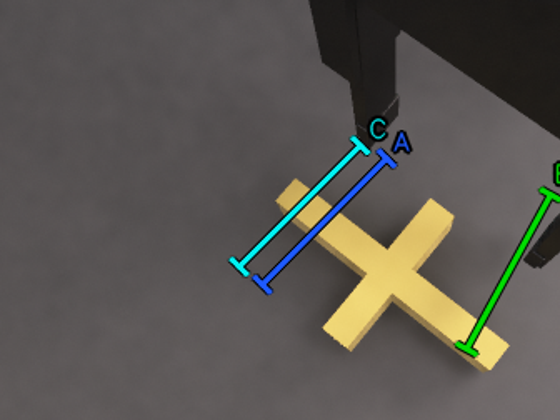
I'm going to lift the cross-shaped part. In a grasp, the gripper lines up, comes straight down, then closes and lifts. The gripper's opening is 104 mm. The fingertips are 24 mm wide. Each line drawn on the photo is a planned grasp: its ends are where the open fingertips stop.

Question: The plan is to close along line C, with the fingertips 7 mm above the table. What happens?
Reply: It's held firmly, and lifts cleanly.
